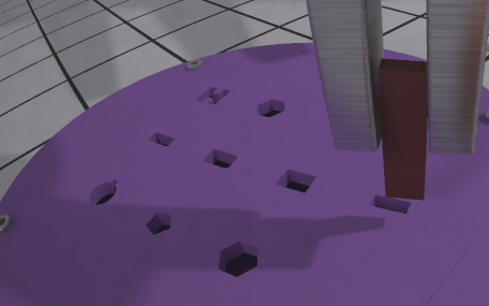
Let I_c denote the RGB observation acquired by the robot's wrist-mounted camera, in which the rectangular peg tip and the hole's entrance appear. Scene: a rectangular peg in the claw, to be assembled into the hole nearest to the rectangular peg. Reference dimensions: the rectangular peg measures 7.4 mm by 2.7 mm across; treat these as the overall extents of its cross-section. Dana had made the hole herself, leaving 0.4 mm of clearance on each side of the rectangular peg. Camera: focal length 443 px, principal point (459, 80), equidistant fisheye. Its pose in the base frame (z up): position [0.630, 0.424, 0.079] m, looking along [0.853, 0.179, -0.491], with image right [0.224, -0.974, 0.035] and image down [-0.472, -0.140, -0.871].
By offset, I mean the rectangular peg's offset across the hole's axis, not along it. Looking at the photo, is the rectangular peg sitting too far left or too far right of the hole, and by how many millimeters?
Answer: Too far right, 3 mm

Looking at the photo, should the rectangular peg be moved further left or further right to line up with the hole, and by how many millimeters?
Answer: Further left, 3 mm

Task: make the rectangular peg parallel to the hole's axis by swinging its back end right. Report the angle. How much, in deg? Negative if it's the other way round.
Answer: -1

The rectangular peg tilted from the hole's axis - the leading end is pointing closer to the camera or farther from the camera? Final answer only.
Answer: farther

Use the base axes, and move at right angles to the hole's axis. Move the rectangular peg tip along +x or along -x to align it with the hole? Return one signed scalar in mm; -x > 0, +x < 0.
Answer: -3

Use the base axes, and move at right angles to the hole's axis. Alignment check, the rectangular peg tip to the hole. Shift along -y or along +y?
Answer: +y

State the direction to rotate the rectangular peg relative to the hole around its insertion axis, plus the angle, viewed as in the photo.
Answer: clockwise, 12°

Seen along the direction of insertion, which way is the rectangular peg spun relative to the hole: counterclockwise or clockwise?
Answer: It's spun counterclockwise.

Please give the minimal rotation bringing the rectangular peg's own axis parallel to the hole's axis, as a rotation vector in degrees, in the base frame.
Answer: [-4, 7, 0]

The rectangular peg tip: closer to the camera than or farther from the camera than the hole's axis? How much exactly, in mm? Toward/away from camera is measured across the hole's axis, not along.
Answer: closer, 4 mm

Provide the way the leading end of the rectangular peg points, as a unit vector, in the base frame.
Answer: [0.11, 0.07, -0.99]

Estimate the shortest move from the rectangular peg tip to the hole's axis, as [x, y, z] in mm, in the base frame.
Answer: [2.6, 4.5, 0.0]

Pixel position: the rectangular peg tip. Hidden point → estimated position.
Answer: (405, 193)

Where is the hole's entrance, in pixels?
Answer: (390, 204)

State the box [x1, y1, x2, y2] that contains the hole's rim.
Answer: [369, 194, 411, 213]

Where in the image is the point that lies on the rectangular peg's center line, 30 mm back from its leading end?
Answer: (404, 65)

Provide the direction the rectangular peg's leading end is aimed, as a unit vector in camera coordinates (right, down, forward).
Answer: [-0.08, 0.80, 0.60]

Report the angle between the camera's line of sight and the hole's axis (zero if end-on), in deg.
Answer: 45°

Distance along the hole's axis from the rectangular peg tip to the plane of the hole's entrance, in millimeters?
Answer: 7 mm

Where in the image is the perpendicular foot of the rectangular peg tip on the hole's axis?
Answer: (388, 180)

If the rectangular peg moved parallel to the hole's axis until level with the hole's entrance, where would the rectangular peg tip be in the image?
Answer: (407, 217)

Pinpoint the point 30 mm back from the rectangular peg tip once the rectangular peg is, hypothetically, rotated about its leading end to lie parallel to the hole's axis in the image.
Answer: (399, 52)

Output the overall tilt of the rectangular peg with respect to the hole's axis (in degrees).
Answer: 8°
